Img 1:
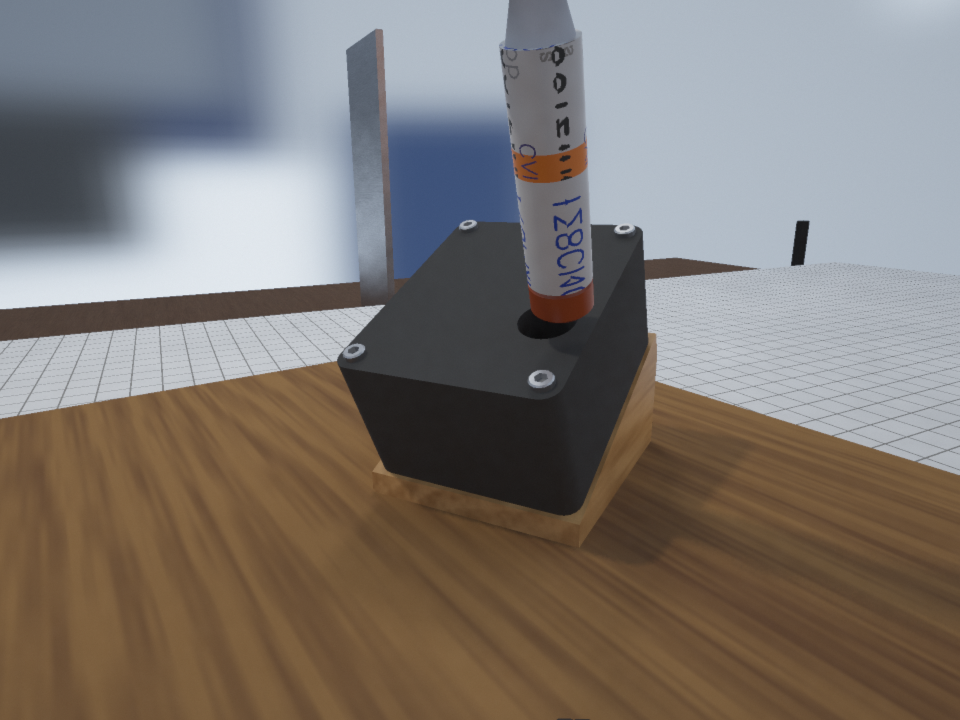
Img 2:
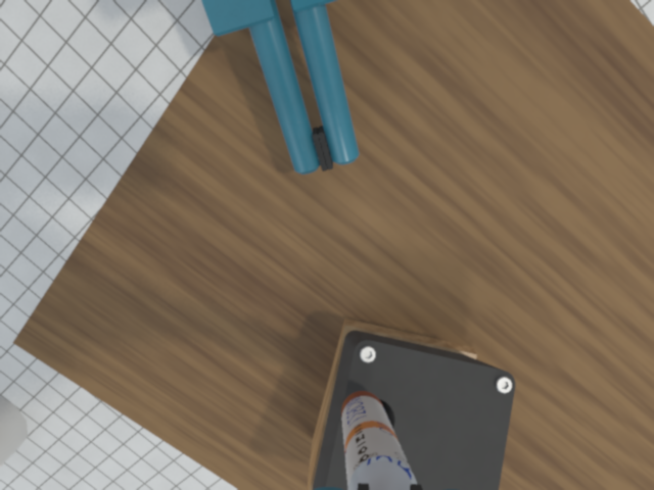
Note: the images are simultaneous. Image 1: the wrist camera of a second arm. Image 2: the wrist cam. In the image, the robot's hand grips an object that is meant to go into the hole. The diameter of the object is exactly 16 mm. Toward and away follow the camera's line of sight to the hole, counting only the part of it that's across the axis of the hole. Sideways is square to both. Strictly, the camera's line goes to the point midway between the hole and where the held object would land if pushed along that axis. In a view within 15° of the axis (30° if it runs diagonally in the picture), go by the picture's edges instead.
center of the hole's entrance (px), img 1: (547, 320)
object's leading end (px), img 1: (562, 307)
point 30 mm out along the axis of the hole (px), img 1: (529, 220)
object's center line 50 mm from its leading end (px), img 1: (545, 105)
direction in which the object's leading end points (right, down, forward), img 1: [0.15, 0.77, 0.62]
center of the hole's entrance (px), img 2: (374, 419)
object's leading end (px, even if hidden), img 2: (362, 411)
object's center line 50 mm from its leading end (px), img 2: (377, 468)
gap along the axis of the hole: 8.0 mm
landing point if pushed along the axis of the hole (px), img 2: (359, 406)
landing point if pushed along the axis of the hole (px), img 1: (566, 331)
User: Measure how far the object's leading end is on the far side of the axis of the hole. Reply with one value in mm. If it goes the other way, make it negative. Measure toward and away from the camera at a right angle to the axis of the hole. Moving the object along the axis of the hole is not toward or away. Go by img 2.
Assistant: -7.5
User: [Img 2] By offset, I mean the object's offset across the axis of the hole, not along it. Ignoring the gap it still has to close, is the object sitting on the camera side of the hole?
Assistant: Yes
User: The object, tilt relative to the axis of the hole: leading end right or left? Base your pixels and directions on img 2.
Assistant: right
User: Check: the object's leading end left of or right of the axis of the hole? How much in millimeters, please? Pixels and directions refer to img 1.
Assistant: right, 4.5 mm
